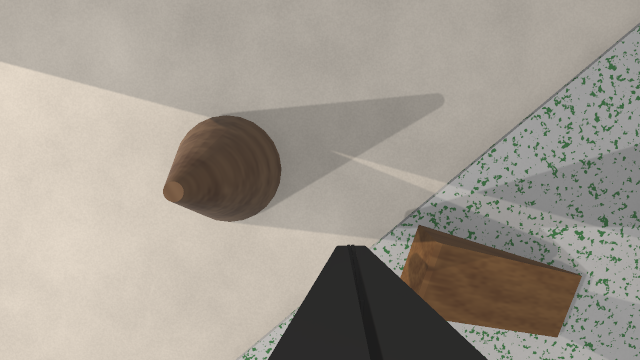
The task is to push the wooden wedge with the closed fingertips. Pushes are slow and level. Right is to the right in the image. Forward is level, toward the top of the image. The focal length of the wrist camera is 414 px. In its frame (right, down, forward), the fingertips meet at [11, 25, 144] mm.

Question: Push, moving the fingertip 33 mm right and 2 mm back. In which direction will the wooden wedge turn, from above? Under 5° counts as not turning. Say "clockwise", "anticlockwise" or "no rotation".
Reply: clockwise
